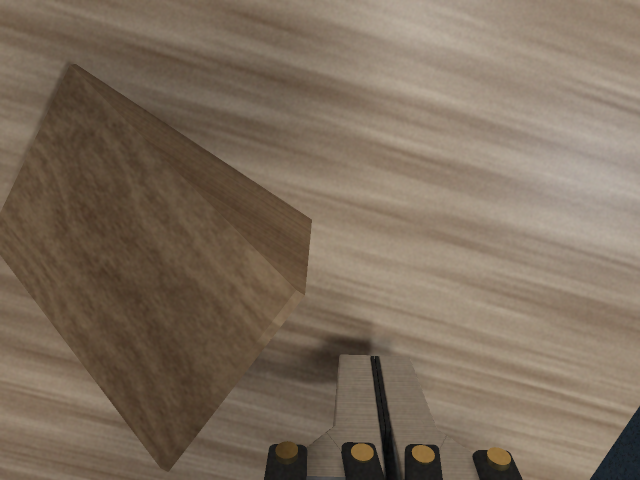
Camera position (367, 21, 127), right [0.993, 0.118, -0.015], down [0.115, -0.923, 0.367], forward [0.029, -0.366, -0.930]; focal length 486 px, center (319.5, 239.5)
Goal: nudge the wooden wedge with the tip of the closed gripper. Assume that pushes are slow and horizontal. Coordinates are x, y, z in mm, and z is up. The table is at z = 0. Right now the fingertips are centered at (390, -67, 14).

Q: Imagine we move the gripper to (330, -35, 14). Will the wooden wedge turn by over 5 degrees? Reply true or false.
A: false
